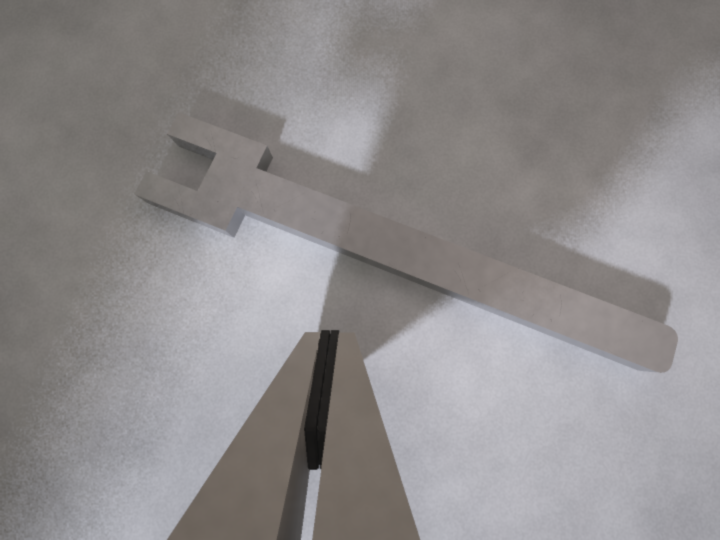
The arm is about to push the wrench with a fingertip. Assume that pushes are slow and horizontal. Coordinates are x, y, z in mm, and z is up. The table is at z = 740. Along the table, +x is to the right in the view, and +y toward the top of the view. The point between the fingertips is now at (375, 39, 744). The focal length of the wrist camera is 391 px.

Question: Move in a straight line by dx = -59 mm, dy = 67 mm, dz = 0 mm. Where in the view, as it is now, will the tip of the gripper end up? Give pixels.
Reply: (152, 139)

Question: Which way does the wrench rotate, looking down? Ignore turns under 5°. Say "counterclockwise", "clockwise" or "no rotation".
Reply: clockwise
